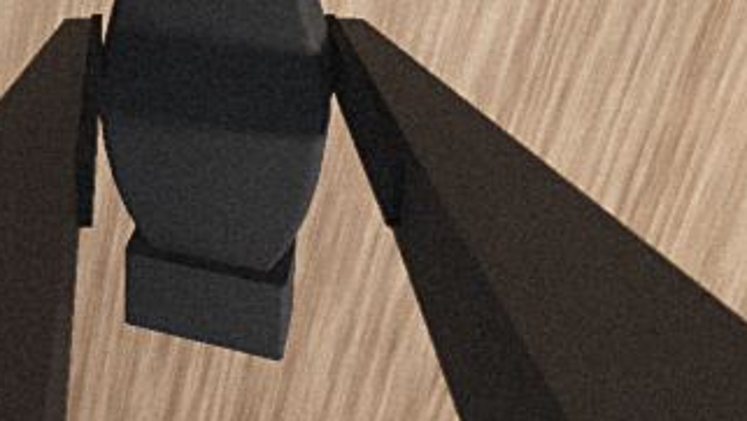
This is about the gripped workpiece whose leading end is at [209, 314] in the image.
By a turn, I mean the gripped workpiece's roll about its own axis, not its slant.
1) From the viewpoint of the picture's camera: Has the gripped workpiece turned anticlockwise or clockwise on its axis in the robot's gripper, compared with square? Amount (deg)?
18° clockwise
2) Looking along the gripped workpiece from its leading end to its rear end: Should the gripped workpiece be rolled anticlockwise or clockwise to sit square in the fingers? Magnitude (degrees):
18° clockwise
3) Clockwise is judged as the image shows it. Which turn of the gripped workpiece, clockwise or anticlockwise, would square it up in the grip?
Anticlockwise
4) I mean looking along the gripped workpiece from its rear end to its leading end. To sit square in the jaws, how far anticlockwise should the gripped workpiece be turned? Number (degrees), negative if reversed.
18
